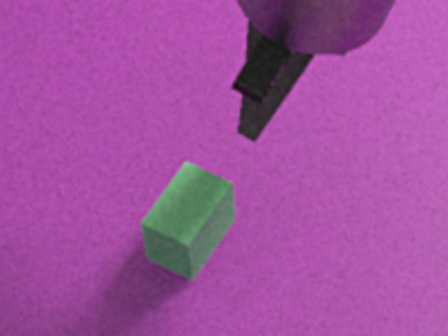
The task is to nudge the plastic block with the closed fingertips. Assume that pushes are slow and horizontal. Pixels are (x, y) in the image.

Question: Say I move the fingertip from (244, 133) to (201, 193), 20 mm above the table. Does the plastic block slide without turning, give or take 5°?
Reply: Yes
